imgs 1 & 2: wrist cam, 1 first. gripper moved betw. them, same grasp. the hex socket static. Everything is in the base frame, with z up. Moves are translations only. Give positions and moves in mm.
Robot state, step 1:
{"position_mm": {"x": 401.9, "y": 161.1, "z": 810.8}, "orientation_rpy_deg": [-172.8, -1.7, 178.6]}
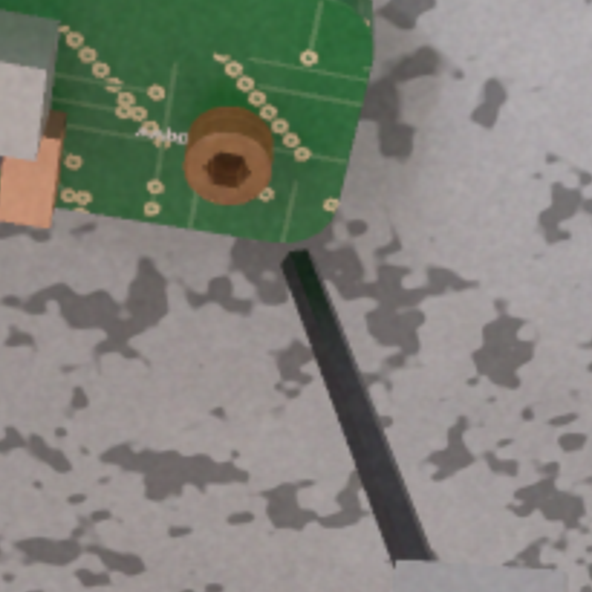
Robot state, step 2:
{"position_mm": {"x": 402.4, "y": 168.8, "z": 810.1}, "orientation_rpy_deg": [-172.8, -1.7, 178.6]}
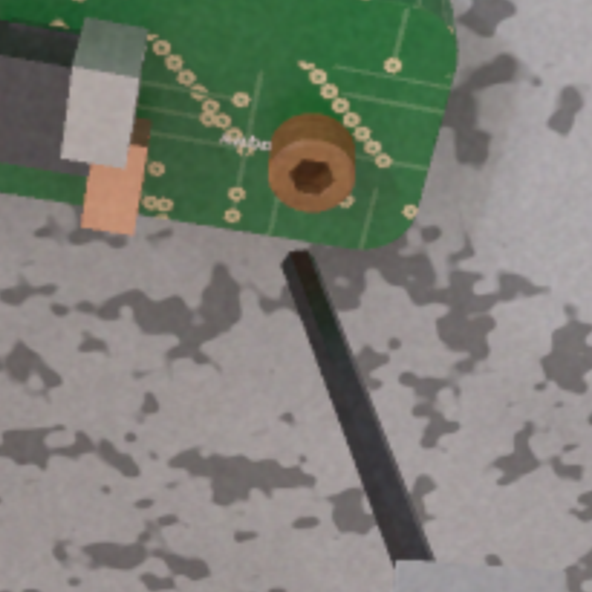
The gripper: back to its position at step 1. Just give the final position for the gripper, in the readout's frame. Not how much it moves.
{"x": 401.9, "y": 161.1, "z": 810.8}
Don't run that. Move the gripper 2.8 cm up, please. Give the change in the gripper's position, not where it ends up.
{"x": 0.0, "y": 0.0, "z": 28.0}
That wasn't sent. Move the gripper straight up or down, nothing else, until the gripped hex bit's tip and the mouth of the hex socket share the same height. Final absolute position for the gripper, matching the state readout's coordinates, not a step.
{"x": 402.4, "y": 168.8, "z": 806.7}
